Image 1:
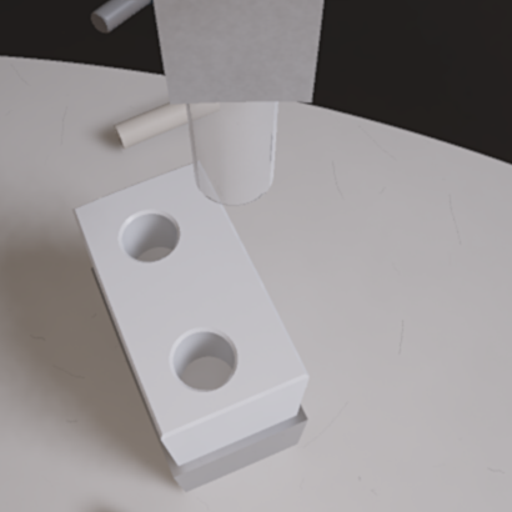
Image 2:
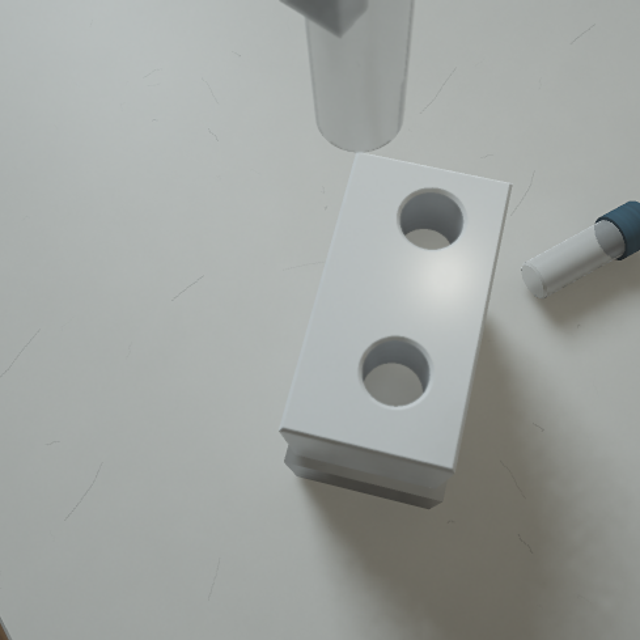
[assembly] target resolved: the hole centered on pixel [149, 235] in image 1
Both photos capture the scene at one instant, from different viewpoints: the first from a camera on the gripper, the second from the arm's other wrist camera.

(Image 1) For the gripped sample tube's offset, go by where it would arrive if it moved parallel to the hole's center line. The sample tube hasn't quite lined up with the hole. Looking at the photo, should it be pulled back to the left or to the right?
It should be pulled back to the left.
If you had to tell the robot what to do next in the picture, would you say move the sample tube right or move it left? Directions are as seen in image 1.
I'd say move it left.
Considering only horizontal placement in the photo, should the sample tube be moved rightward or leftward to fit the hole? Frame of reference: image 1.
It should be moved leftward.
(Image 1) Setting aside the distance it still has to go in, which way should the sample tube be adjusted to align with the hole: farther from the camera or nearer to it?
Farther
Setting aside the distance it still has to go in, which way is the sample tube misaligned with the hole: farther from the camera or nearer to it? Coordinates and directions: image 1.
Nearer
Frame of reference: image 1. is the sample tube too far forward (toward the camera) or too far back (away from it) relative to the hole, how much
too far forward, 25.2 mm
